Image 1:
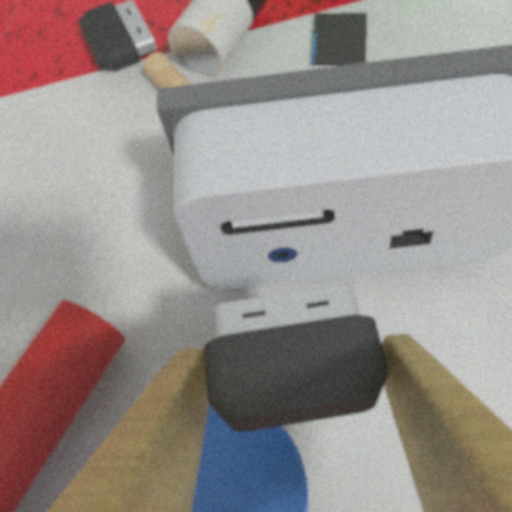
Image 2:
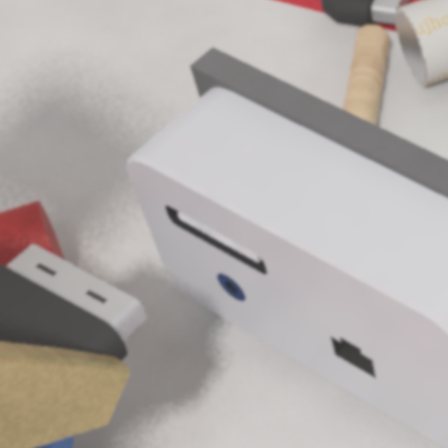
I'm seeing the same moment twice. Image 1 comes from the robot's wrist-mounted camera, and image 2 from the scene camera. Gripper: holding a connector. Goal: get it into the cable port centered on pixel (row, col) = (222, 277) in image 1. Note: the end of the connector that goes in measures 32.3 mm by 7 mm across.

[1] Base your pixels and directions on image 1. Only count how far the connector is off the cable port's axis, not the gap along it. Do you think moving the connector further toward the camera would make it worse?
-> Yes
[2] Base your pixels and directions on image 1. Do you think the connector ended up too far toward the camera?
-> Yes
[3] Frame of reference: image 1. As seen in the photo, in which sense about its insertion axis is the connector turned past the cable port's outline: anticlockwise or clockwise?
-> clockwise
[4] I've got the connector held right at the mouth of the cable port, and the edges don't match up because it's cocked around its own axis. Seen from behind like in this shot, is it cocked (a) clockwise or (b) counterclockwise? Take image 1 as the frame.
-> a
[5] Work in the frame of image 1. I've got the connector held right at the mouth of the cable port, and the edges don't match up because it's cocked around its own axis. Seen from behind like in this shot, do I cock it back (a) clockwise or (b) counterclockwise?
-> b
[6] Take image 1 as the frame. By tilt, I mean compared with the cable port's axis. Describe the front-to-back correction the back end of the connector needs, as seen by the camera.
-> Leaning away from the camera
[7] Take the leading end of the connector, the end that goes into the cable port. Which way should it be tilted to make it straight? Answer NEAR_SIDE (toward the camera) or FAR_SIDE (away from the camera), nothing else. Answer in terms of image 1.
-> NEAR_SIDE
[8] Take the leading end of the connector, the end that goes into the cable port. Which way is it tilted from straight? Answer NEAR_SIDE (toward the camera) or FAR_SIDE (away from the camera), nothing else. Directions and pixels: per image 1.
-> FAR_SIDE
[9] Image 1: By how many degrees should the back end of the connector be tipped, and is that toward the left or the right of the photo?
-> 4°, toward the left.
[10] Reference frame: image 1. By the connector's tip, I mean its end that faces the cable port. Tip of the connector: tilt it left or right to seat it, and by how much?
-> Right by 4°
